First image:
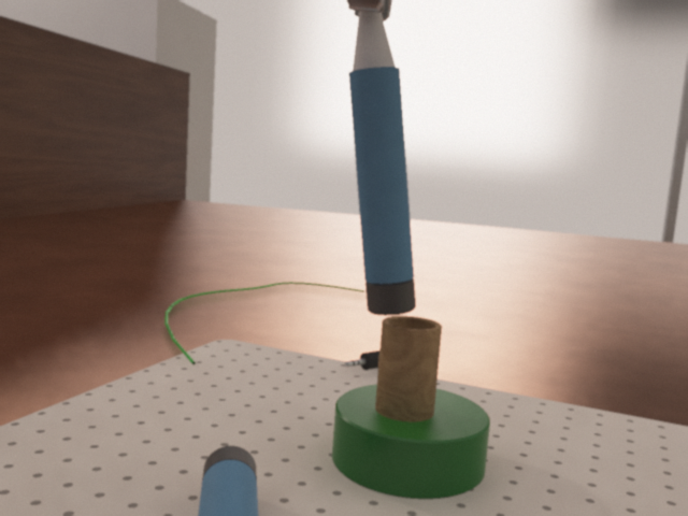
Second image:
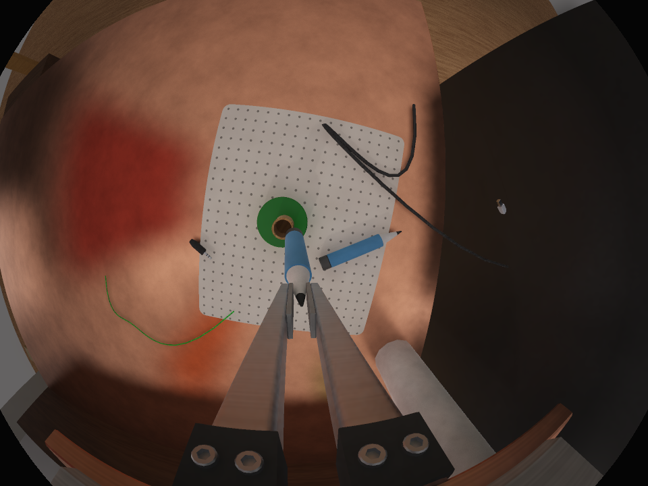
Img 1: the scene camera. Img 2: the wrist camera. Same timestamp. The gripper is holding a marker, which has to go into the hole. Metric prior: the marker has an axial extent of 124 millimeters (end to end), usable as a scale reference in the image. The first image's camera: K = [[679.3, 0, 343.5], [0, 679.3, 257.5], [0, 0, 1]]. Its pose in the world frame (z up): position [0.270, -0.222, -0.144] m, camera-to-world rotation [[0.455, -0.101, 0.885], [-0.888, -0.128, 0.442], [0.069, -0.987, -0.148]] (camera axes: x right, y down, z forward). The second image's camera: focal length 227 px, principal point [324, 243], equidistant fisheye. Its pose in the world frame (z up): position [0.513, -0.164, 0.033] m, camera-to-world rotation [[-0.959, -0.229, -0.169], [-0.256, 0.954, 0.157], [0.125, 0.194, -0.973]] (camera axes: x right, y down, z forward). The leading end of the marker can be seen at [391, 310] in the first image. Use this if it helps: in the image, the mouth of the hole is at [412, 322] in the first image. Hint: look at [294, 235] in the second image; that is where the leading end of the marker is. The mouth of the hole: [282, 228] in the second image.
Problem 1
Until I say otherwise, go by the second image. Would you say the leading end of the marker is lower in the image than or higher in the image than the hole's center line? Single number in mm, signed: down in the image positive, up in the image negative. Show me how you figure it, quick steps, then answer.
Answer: Leading end at [294, 235], hole at [282, 228]
Gap along the axis ≈ 6.7 mm
Pushed straight in, it lands at [294, 234]
Its miss has a component of 6.4 px down in the image
Scale that way ≈ 0.93 px/mm
Offset = 6.4 / 0.93 = 6.9 mm
Final answer: 6.9

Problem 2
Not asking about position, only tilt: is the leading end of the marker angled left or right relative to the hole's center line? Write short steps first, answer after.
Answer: Leading end at [294, 235]
50 mm back along its center line: [295, 254]
If it were straight, that would be at [293, 245]
The difference has a component of 1.8 px right
At about 1.2 px/mm, that's 1.8 / 1.2 = 1.5 mm
Its rear end leans asin(1.5 / 50) = 2° that way, so its leading end points left
Final answer: Left

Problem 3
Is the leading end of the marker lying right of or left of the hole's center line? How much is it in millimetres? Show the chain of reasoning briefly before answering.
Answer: Leading end at [294, 235], hole at [282, 228]
Gap along the axis ≈ 6.7 mm
Pushed straight in, it lands at [294, 234]
Its miss has a component of 11.2 px right
Scale that way ≈ 0.93 px/mm
Offset = 11.2 / 0.93 = 12.0 mm
Final answer: 12.0 mm right

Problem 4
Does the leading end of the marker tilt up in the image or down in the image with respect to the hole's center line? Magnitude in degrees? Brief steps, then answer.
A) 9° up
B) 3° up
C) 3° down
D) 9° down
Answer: Leading end at [294, 235]
50 mm back along its center line: [295, 254]
If it were straight, that would be at [293, 245]
The difference has a component of 8.7 px down in the image
At about 1.17 px/mm, that's 8.7 / 1.17 = 7.4 mm
Its rear end leans asin(7.4 / 50) = 9° that way, so its leading end points up in the image
Final answer: A

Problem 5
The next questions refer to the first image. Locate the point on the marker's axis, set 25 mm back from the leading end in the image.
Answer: [387, 245]

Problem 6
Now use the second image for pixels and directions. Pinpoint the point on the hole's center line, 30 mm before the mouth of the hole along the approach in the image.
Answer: [281, 232]

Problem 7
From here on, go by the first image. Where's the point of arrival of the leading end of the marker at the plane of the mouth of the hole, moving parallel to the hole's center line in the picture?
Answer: [390, 327]

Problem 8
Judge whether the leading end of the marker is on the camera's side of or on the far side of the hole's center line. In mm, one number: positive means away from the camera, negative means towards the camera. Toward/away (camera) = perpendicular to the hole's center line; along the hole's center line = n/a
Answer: -11.2

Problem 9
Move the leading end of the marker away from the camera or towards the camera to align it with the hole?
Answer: Away

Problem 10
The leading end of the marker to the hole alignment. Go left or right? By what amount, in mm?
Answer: 8.2 mm right
